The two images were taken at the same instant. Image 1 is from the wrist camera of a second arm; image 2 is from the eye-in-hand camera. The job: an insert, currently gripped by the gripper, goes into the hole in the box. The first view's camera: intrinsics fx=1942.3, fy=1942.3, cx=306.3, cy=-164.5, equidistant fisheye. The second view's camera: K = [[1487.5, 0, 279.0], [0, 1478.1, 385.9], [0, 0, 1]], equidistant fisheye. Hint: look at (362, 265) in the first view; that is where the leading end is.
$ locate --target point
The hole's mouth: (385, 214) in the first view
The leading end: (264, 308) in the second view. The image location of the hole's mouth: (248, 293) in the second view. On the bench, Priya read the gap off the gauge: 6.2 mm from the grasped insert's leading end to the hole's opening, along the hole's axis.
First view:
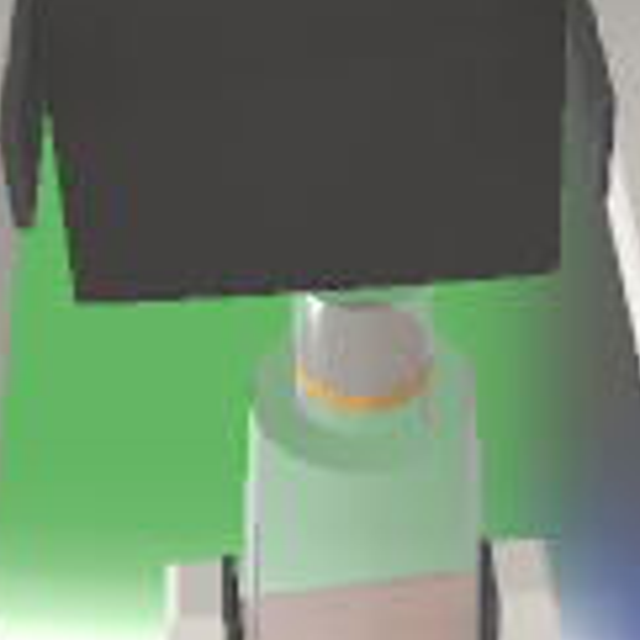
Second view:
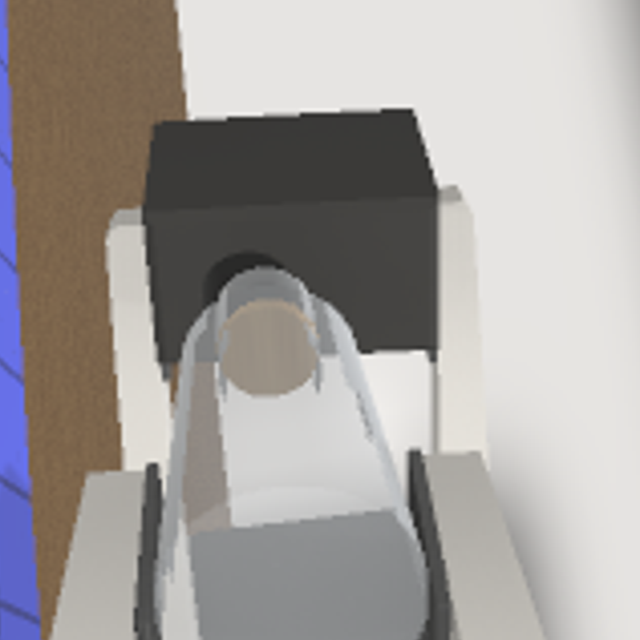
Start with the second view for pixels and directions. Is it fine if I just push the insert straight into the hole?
Not yet. Tilt the insert's tail end 3.2° to the far side, pivoting on its leading end. Move the insert 2.0 mm left and 1.0 mm to the far side. Then push it straight in.
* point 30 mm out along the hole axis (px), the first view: (391, 459)
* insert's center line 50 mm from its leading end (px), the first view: (362, 609)
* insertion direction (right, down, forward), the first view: [-0.05, -0.90, -0.44]
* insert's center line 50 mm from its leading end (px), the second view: (284, 520)
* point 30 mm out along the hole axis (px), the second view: (251, 413)
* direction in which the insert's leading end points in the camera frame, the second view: [-0.05, -0.48, 0.88]
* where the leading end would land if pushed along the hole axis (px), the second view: (263, 286)
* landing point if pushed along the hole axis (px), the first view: (360, 209)
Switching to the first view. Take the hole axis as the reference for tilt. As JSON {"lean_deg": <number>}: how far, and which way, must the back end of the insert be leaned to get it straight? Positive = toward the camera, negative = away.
{"lean_deg": 3.1}
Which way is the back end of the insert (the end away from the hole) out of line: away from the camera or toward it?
Away from the camera
